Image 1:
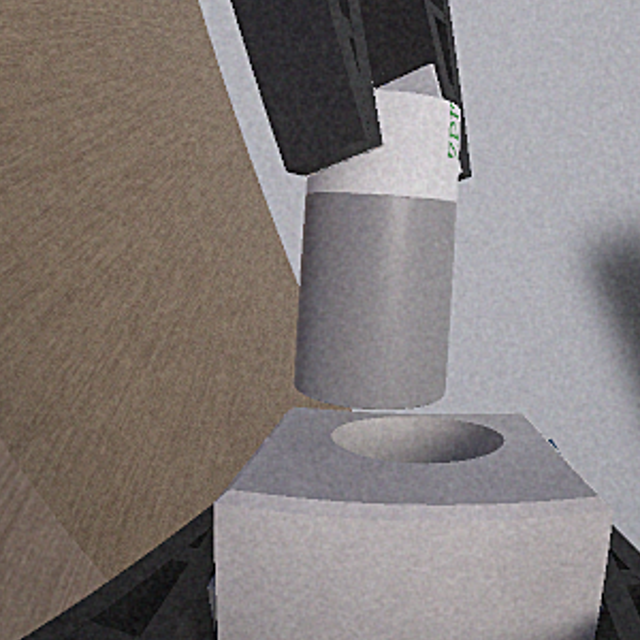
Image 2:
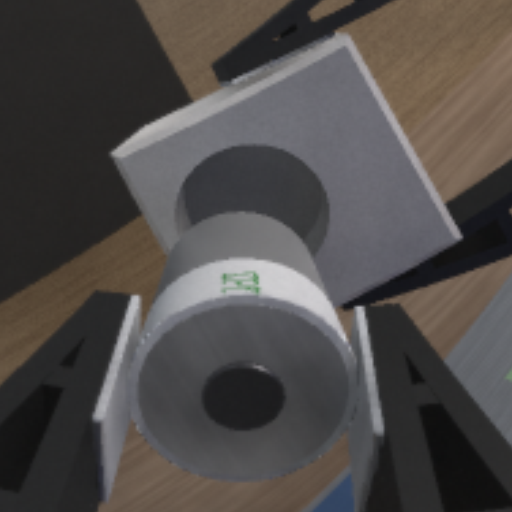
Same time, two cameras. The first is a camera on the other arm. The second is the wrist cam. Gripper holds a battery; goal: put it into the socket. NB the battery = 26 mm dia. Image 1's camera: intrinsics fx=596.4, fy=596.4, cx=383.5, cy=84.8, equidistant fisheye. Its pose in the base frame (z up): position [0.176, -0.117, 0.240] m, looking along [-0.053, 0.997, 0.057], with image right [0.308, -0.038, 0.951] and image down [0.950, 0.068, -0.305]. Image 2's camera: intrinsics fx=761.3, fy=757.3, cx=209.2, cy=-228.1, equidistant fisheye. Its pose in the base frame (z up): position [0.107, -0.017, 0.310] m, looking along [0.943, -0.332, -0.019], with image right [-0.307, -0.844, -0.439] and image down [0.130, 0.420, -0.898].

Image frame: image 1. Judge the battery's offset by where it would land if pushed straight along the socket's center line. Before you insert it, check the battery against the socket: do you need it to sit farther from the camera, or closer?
Closer
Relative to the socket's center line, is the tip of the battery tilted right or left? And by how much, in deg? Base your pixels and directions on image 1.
1 deg left
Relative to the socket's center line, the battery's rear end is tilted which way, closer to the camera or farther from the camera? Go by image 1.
Closer
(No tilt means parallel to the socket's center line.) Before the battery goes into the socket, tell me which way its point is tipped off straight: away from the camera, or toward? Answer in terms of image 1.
Away
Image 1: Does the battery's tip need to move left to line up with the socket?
No
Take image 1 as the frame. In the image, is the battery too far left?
Yes
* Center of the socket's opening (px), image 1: (417, 437)
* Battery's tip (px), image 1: (369, 389)
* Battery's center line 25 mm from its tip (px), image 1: (378, 248)
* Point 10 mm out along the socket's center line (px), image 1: (420, 379)
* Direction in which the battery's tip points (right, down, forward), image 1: [-0.06, 0.97, -0.24]
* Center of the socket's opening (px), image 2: (252, 216)
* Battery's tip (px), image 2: (239, 280)
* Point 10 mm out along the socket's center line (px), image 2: (251, 230)
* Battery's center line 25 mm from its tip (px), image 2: (241, 325)
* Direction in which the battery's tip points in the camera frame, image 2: [0.03, 0.38, 0.93]
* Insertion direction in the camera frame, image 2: [0.07, 0.33, 0.94]
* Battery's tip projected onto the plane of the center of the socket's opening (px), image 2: (240, 269)
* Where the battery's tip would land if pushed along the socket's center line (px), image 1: (367, 425)
